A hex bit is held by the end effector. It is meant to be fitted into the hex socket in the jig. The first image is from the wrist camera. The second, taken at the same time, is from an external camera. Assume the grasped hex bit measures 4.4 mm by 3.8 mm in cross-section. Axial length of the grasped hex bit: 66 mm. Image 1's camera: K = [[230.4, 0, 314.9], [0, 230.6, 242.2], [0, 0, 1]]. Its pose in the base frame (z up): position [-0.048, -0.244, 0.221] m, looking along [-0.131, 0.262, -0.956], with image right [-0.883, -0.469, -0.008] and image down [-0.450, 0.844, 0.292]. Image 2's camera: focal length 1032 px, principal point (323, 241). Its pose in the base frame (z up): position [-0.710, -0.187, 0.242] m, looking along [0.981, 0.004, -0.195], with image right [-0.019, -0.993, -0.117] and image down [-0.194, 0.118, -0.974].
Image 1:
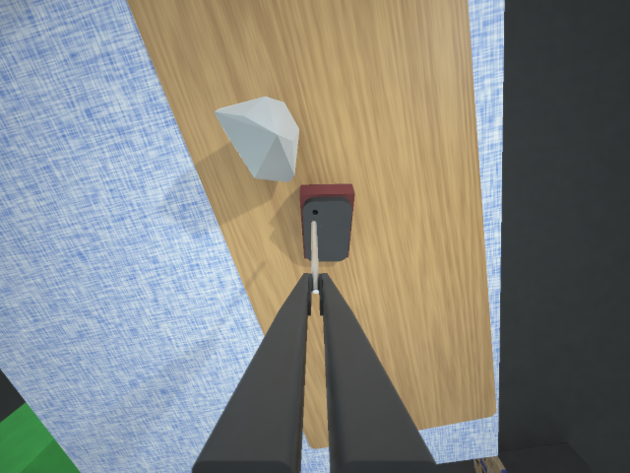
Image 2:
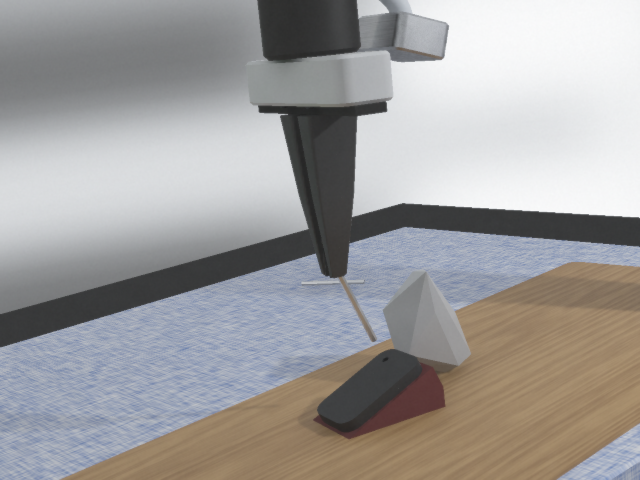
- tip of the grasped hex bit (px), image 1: (313, 223)
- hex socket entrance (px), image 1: (315, 212)
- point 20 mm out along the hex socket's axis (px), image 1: (315, 226)
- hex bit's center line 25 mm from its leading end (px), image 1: (314, 243)
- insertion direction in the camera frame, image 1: [0.00, -0.65, 0.76]
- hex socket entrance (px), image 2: (385, 359)
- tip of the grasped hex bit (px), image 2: (374, 340)
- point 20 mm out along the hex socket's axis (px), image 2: (371, 335)
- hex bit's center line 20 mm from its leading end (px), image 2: (361, 316)
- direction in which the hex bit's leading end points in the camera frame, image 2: [0.44, 0.81, 0.38]
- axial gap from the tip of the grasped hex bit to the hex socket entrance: 0.015 m
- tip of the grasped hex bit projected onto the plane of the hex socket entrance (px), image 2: (384, 358)
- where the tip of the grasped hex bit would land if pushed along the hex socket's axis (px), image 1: (313, 212)
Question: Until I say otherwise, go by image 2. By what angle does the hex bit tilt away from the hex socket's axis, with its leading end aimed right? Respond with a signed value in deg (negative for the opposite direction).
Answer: -0.4
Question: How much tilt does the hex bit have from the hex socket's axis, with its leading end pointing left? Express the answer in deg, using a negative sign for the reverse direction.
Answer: 0.4
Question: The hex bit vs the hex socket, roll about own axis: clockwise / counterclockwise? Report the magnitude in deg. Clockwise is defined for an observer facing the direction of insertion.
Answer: Can't tell exactly from this view: somewhere between 41.0° clockwise and 4.0° counterclockwise. I'd look again from closer, or from another side.
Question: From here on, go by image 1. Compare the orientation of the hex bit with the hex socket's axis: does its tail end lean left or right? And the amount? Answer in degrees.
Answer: right, 1.2°
